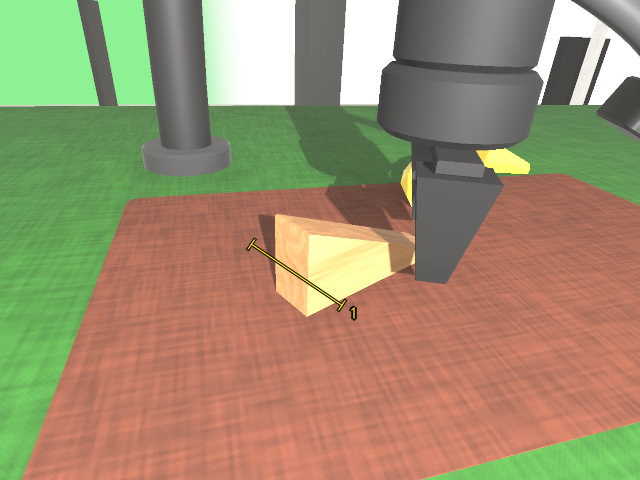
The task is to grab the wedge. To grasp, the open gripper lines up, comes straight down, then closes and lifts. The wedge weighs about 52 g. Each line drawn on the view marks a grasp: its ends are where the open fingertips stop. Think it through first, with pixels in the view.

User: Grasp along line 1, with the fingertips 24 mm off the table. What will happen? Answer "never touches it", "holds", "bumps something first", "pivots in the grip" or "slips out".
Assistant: Open fingertips: (251, 244) and (341, 305)
Way in: clear.
The fingers overlap it by 24 mm from their tips.
Width at the pads: 27 mm
Once gripped, the pads press on it head-on.
Weight: about 52 g
Center of mass: (346, 255), 40 mm horizontally from the middle of where it's gripped
The pads can hold that.
Answer: holds
